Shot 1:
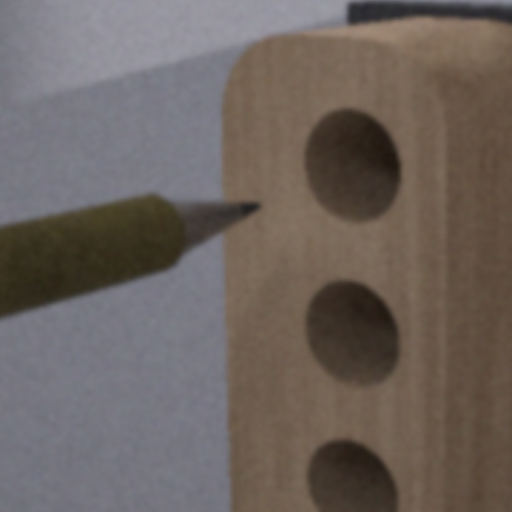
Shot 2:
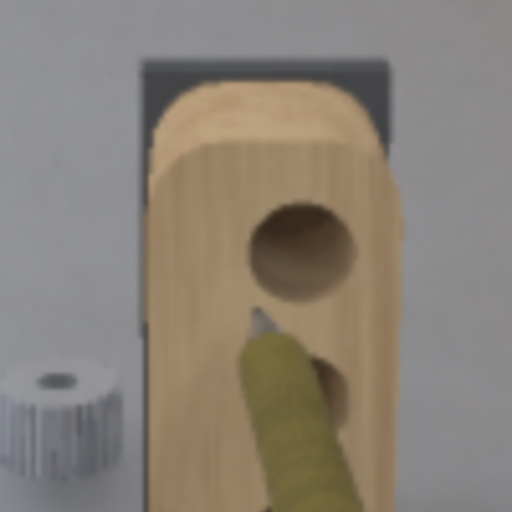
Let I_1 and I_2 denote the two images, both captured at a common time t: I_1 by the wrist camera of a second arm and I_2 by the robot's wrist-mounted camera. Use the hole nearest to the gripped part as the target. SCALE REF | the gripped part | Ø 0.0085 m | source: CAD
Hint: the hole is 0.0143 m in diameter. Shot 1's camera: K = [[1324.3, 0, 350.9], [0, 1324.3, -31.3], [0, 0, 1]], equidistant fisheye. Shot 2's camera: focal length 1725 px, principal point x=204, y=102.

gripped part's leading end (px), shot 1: x=258, y=205
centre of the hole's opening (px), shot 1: x=351, y=166
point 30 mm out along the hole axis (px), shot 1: x=185, y=211
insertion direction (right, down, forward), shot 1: [0.57, -0.04, 0.82]
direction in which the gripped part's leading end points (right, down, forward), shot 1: [0.52, -0.01, 0.86]
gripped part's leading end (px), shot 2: x=256, y=309
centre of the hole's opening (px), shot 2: x=301, y=253
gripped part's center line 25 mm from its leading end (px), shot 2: x=279, y=384
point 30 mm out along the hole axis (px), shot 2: x=317, y=341
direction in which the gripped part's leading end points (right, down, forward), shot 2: [-0.07, -0.22, 0.97]
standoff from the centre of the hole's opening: 10.2 mm
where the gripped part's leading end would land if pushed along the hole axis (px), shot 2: x=253, y=281
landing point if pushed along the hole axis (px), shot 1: x=309, y=191
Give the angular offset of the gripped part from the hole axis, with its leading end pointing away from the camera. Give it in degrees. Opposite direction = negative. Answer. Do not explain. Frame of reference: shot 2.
+1
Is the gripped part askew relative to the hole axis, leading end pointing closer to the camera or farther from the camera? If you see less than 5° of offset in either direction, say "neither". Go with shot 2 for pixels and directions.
neither
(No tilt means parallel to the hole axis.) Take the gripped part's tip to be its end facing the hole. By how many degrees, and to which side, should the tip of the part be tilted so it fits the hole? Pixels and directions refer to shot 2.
4° to the right
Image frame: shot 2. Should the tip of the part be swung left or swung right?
It should be swung right.
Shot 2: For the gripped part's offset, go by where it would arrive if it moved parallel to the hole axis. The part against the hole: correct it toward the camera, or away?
toward the camera
